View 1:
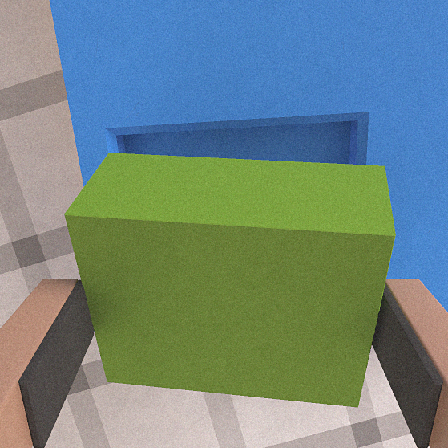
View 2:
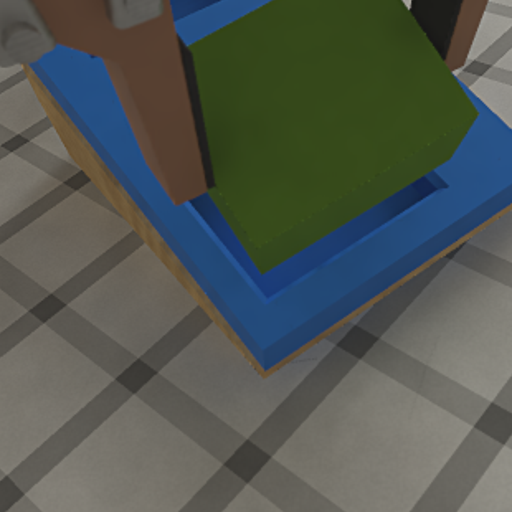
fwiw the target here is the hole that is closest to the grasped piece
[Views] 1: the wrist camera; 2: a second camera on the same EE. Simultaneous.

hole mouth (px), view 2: (305, 178)
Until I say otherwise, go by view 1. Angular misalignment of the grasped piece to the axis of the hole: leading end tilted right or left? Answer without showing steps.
right
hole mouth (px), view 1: (241, 222)
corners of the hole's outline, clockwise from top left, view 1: (114, 136), (359, 121), (351, 297), (140, 308)
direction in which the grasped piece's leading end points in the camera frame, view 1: [0.14, -0.65, 0.75]
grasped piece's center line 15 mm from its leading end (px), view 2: (312, 114)
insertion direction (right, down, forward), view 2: [-0.08, 0.40, 0.92]
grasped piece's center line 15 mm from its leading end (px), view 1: (233, 290)
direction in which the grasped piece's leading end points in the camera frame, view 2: [-0.10, 0.12, 0.99]
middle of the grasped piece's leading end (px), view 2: (310, 143)
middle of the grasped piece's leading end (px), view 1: (242, 248)
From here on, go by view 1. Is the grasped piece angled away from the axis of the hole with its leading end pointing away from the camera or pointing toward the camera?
toward
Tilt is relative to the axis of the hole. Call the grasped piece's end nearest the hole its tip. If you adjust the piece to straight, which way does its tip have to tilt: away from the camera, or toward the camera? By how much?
Away from the camera, 13.8 degrees
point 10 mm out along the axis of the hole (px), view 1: (241, 235)
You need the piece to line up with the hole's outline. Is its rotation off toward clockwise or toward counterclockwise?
It's off toward clockwise.
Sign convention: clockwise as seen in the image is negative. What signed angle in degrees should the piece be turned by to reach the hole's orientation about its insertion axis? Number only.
3.4
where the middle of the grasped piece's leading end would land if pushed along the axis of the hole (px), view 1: (241, 227)
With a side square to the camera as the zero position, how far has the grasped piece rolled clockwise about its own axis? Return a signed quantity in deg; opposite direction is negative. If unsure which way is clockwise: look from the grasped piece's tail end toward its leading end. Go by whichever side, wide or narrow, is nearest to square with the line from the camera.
-10.7
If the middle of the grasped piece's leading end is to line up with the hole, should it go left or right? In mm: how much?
0.1 mm left
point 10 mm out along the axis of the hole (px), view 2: (306, 154)
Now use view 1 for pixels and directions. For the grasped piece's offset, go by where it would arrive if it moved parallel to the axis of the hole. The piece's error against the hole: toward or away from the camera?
Away
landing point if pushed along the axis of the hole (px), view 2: (308, 181)
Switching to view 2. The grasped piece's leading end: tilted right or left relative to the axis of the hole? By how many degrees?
1.2° left
